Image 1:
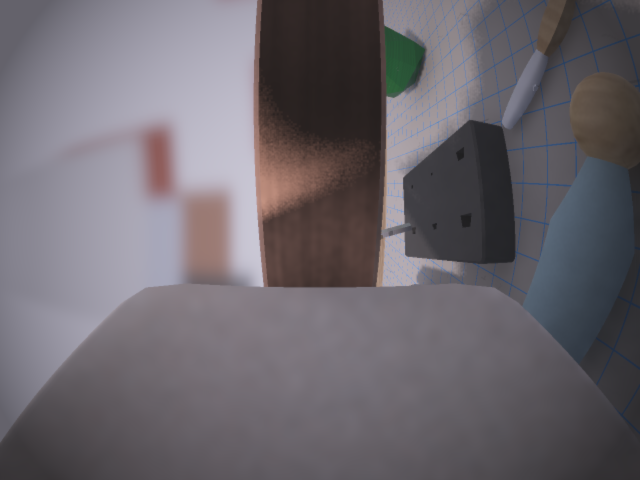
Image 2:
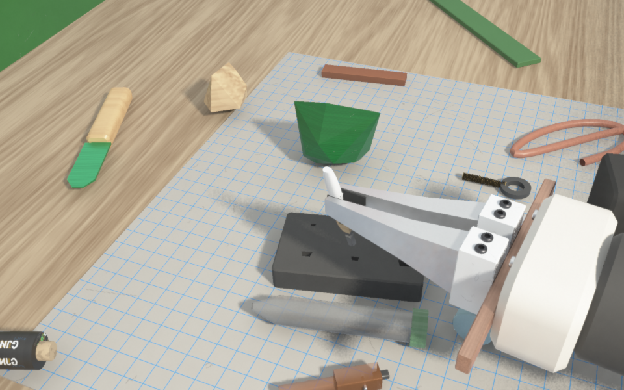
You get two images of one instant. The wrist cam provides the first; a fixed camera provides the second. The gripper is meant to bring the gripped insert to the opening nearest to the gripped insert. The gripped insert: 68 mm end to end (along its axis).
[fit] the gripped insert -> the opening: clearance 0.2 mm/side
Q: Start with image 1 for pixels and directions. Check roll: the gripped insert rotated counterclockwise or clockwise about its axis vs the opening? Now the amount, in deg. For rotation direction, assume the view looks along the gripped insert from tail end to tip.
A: Unclear from this view: probably between 27° clockwise and 4° counterclockwise. A closer look or another angle would help.
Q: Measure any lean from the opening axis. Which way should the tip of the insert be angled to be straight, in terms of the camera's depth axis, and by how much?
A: Away from the camera, 8°
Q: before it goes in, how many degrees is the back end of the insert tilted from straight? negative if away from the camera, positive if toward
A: -8°
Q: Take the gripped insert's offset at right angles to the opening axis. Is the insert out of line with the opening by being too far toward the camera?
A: No
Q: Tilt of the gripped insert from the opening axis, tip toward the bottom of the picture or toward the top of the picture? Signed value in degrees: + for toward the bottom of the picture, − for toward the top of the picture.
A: -15
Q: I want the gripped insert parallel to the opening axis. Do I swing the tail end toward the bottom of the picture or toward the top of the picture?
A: Up
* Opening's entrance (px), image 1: (434, 226)
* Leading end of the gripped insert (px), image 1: (410, 226)
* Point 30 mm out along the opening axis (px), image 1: (372, 225)
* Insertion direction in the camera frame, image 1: [1.00, 0.00, 0.00]
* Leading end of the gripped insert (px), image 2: (352, 244)
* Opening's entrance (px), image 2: (355, 258)
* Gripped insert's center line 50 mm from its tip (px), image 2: (334, 192)
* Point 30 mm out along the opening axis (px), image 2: (356, 220)
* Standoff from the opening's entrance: 11 mm
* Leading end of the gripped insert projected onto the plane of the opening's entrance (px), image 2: (351, 258)
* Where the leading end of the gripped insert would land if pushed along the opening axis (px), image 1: (432, 226)
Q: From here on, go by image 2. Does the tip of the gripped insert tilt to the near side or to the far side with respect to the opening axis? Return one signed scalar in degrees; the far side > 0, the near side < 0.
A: 14
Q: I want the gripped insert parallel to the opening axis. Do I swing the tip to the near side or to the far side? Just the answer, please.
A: Near side
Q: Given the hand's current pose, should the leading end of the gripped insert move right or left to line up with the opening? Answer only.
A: Right
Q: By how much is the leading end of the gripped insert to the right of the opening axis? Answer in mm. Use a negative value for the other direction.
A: -2
